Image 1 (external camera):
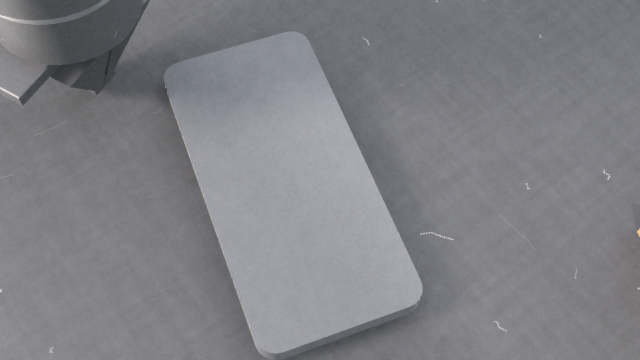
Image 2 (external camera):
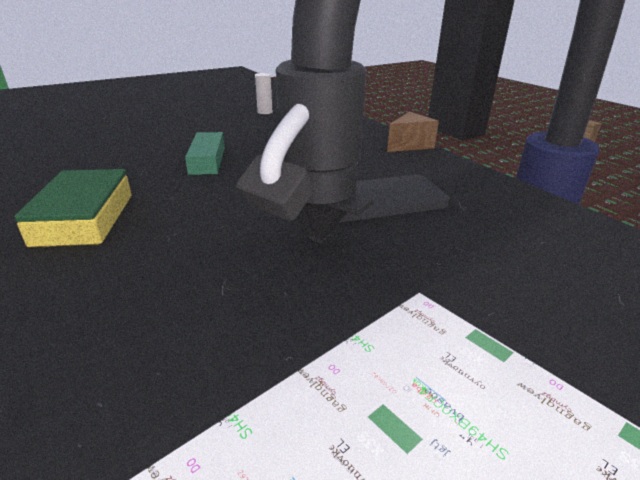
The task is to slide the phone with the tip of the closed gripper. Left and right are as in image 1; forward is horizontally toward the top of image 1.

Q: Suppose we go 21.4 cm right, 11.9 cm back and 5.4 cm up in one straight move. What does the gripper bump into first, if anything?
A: Nothing
